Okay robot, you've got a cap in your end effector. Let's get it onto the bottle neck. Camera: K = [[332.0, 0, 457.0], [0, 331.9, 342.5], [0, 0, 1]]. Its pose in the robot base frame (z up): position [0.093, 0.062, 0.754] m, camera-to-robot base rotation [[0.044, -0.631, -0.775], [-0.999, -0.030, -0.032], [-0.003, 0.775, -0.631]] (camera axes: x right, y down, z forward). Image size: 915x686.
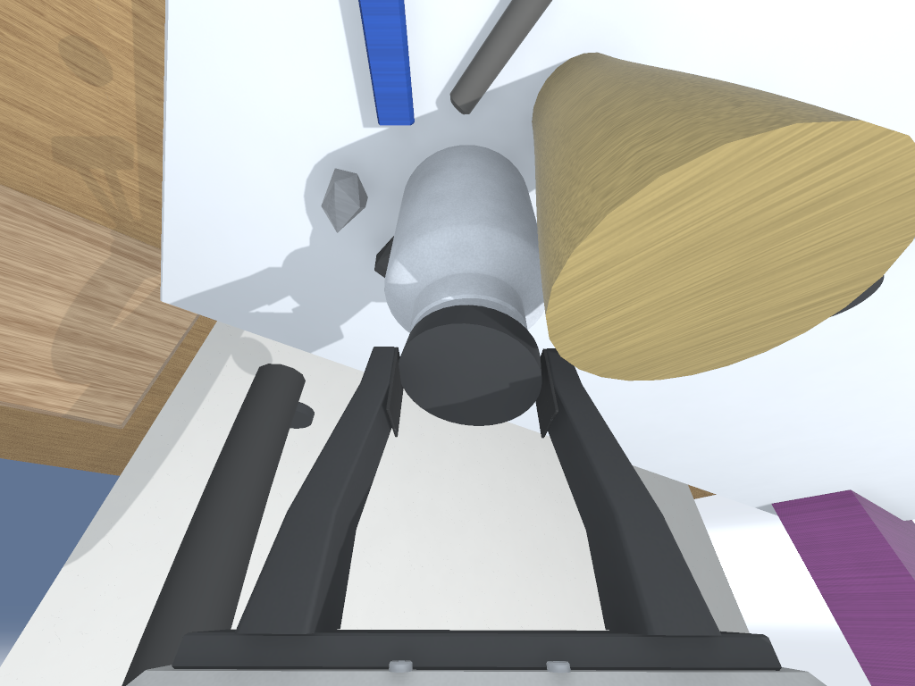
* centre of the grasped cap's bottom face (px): (471, 361)
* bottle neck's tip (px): (468, 339)
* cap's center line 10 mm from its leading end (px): (468, 378)
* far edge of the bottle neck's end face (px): (469, 371)
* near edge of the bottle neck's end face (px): (467, 298)
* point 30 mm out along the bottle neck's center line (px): (469, 401)
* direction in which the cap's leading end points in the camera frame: [0.14, -0.63, 0.76]
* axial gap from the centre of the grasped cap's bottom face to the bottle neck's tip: 10.9 mm
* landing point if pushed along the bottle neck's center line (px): (470, 340)
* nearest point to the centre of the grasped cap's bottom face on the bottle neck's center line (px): (468, 359)
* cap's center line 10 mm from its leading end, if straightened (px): (472, 381)
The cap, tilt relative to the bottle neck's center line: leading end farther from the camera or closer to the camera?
farther
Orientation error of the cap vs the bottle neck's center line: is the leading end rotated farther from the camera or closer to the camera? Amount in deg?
farther, 11.5 deg
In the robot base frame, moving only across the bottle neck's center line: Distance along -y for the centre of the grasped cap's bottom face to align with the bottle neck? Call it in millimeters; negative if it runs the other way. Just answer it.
-1.1
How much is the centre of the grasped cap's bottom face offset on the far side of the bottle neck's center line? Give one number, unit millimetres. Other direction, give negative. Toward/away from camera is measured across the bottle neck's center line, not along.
+0.9
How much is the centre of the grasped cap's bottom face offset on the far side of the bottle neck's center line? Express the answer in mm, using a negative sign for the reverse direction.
+0.9
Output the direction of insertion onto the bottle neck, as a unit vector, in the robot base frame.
[0.00, 0.00, -1.00]
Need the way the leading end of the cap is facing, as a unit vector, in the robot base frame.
[-0.18, -0.15, -0.97]
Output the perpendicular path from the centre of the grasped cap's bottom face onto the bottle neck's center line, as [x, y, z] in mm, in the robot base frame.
[0.8, 1.1, 0.0]
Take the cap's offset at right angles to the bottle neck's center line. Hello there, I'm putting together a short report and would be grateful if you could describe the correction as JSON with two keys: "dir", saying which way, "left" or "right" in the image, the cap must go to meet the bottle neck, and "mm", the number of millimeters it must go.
{"dir": "left", "mm": 1.0}
